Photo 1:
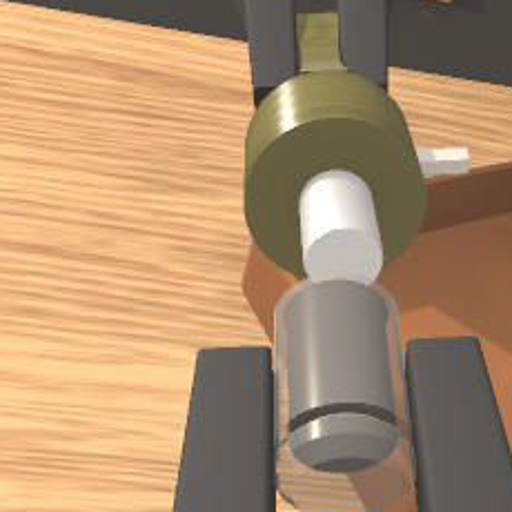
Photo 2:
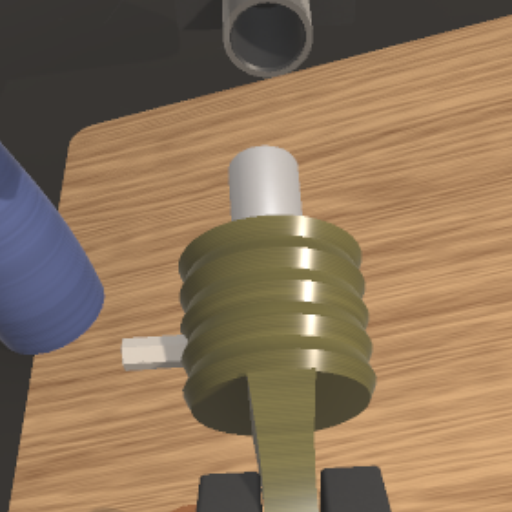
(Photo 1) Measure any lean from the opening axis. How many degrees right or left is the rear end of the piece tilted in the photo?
2° left.
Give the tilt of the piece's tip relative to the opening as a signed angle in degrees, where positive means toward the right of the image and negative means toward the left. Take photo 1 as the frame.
+2°
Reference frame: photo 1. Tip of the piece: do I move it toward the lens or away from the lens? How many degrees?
Away from the lens, 14°
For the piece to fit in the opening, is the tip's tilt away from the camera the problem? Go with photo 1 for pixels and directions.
No
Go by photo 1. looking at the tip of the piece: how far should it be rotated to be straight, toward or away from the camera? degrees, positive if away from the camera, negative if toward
+14°
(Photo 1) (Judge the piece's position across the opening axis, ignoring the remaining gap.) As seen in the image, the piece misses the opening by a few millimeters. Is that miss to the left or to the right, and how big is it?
To the right, 2 mm
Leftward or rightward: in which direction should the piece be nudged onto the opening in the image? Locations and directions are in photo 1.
Leftward
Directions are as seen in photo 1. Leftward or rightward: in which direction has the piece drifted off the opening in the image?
Rightward
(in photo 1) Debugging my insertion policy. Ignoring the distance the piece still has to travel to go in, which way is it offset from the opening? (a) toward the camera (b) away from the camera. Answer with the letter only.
b
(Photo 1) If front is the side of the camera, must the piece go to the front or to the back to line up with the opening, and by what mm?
To the front, 11 mm.
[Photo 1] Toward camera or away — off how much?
11 mm away from the camera.
